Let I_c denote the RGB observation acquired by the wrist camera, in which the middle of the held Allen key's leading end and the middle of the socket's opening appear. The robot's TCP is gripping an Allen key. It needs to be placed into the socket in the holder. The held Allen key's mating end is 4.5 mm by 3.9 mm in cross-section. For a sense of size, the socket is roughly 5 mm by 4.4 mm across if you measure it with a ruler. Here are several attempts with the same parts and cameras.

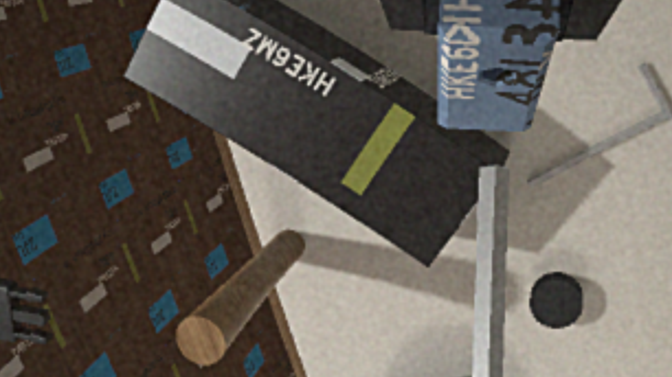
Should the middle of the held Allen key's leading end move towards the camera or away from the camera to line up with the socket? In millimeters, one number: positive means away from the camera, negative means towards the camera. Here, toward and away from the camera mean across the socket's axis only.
0.0
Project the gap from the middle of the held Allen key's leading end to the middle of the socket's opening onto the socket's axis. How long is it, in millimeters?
14.7 mm

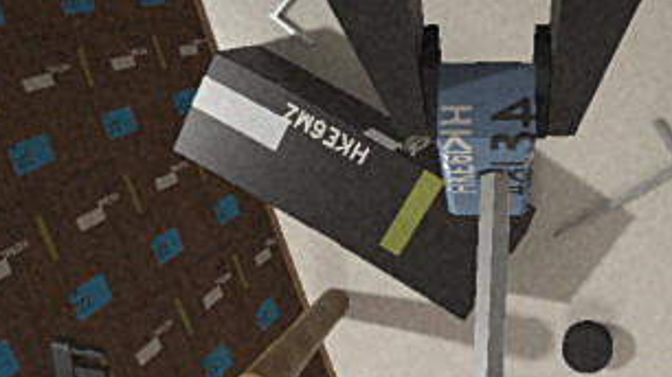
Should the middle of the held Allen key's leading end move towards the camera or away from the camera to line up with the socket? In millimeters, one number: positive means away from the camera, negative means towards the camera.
+20.7
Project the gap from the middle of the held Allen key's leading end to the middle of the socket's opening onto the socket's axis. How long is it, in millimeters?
9.4 mm

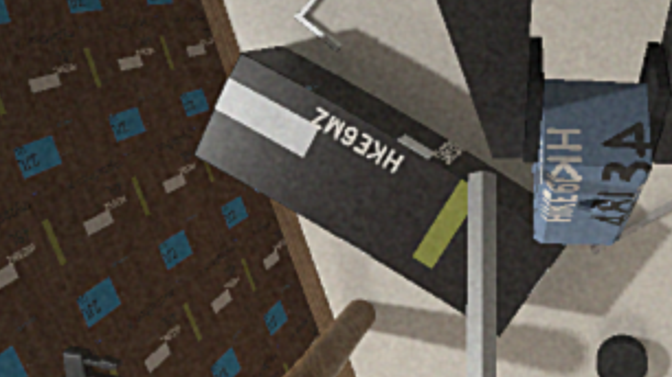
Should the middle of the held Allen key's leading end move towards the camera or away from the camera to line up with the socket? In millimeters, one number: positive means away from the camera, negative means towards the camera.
+12.2
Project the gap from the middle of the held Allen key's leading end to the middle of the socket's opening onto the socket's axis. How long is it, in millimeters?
0.1 mm

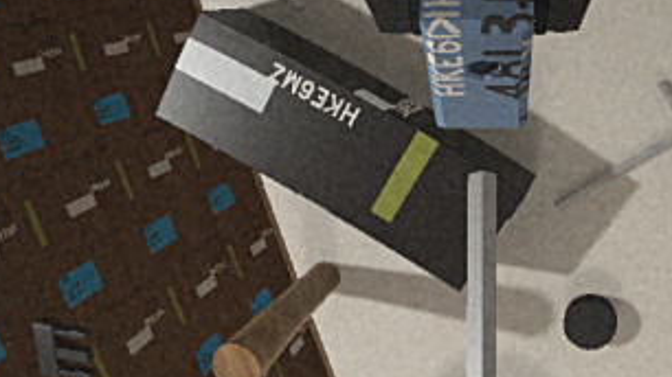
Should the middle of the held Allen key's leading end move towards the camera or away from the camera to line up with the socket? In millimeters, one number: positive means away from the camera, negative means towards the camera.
0.0
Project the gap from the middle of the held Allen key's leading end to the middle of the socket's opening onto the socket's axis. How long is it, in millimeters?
17.8 mm

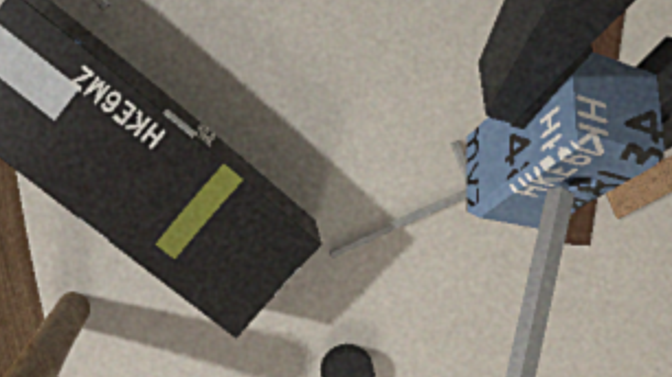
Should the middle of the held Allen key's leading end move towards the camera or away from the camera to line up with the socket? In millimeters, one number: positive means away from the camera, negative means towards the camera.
+3.3
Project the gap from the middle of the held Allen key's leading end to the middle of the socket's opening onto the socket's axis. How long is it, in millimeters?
2.9 mm

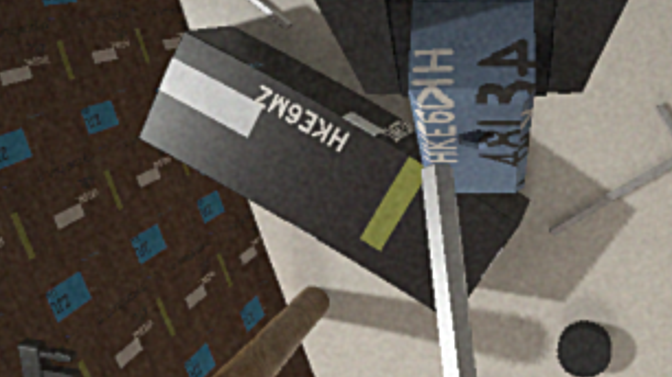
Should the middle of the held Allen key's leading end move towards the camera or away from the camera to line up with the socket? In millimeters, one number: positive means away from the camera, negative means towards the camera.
-0.4
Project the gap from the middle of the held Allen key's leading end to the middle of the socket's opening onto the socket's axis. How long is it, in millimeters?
4.1 mm

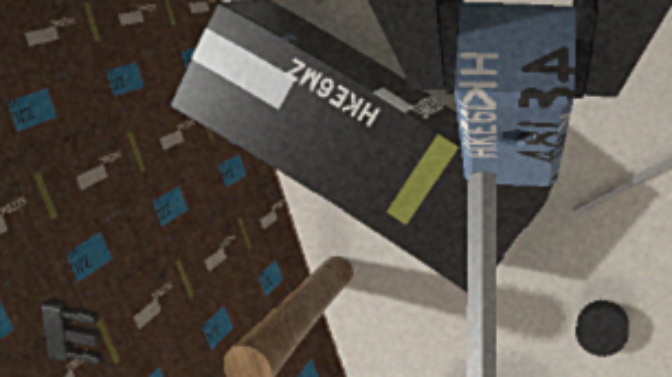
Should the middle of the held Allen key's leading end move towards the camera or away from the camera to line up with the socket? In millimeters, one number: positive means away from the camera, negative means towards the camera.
0.0
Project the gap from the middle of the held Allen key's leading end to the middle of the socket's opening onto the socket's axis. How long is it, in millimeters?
6.2 mm

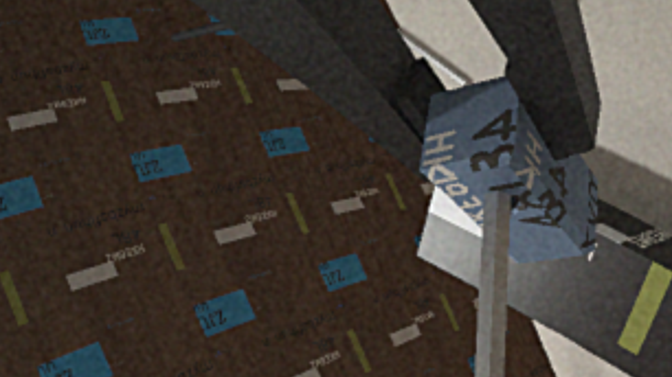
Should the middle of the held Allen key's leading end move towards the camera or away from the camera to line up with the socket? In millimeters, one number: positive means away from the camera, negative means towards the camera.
+2.8
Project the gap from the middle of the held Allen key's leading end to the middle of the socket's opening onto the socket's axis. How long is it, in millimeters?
0.2 mm
